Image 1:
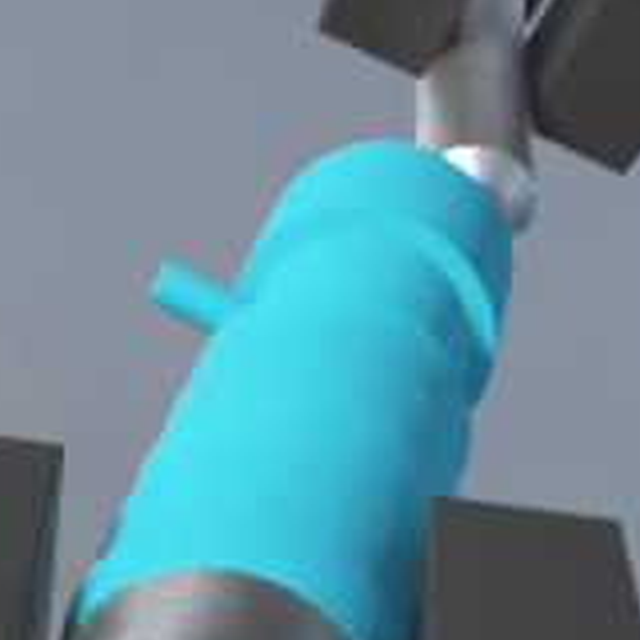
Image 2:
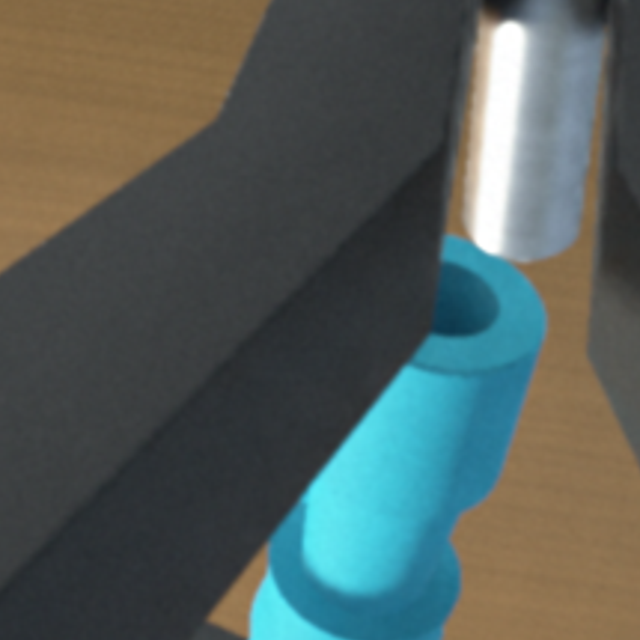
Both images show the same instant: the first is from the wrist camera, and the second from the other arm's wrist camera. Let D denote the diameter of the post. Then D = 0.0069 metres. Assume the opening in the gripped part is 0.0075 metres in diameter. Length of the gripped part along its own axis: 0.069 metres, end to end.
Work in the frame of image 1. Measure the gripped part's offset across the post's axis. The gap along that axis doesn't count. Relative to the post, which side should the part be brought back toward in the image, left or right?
Right

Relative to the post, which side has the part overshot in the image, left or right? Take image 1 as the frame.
Left

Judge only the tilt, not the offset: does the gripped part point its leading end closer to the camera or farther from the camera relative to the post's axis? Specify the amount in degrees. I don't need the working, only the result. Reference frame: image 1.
8° farther

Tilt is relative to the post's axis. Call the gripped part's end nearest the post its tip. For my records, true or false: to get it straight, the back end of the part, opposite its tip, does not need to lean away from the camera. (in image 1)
False

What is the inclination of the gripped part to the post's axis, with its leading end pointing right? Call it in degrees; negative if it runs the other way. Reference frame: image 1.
6

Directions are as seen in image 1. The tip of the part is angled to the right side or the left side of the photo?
It is angled to the right side.
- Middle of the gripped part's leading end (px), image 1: [388, 261]
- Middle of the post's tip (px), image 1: [475, 214]
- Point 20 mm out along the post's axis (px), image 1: [477, 391]
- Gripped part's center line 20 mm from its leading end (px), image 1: [336, 400]
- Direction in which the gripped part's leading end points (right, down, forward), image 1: [0.19, -0.44, 0.88]
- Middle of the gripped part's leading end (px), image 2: [441, 297]
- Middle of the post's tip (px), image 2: [519, 239]
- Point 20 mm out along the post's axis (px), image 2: [493, 479]
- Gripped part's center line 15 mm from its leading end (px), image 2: [390, 476]
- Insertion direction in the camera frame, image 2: [0.08, -0.87, -0.49]
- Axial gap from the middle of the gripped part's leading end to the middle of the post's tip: 6.7 mm
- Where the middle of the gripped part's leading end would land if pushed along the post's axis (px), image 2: [448, 211]
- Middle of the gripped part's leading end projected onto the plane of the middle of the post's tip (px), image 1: [391, 207]

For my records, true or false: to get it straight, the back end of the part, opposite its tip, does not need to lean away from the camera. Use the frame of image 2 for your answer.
False

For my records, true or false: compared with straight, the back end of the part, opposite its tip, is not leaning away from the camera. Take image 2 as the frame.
True
